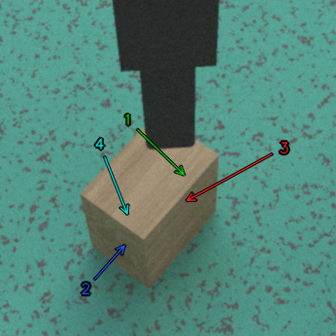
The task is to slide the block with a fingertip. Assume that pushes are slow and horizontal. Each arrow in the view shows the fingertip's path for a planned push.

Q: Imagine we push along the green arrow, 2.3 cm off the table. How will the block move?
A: It slides, and turns clockwise by about 35° (seen from above).
